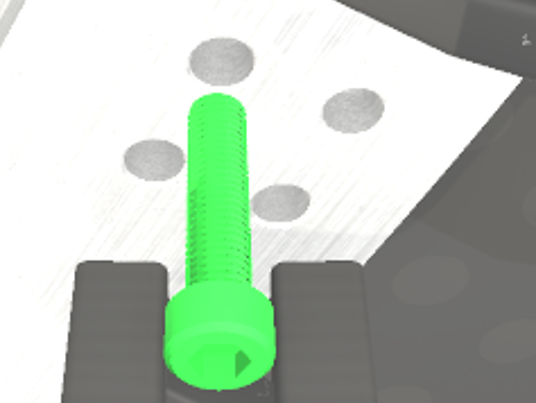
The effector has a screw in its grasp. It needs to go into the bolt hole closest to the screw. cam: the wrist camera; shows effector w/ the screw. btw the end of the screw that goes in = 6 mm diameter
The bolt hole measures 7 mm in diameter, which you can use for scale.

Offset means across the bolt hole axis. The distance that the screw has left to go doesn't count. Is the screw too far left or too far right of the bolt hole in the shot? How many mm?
Left, 0.8 mm

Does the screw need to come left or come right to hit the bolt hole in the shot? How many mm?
Right, 0.8 mm

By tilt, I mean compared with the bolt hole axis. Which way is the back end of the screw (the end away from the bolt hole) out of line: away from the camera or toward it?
Toward it
